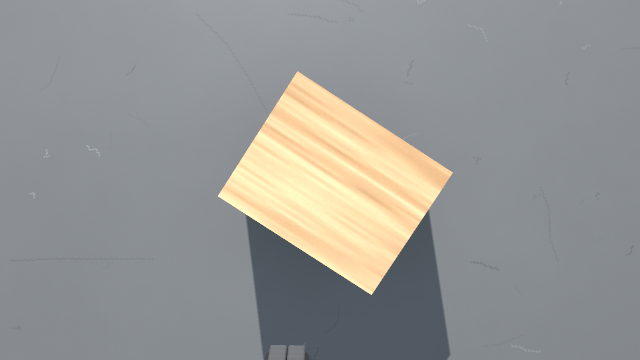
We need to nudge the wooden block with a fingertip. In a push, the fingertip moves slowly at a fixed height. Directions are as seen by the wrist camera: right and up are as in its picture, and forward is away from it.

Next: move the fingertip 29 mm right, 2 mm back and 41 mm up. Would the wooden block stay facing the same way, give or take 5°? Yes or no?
No

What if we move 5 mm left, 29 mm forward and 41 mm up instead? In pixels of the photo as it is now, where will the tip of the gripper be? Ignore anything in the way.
(281, 218)
